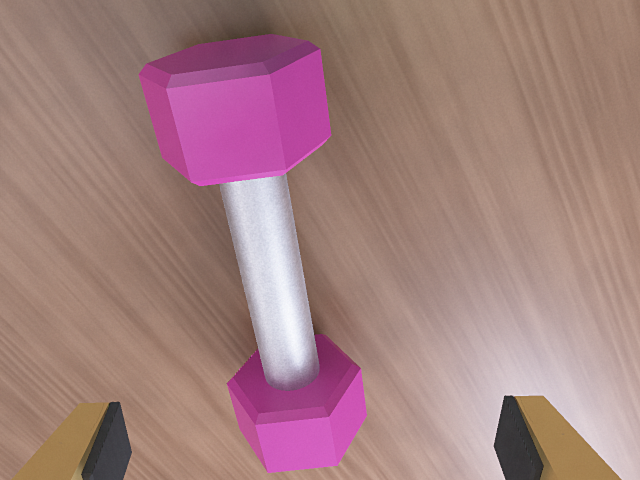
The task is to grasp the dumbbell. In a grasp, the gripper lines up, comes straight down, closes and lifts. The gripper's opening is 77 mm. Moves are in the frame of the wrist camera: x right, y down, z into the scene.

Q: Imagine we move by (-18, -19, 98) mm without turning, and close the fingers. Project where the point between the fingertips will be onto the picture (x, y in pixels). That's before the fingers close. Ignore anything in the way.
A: (268, 289)

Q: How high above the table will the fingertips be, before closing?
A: 34 mm

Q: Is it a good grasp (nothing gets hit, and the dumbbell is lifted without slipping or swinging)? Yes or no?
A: No

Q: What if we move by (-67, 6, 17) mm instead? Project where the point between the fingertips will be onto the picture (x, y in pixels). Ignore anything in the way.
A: (29, 424)

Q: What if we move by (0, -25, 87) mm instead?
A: (316, 277)
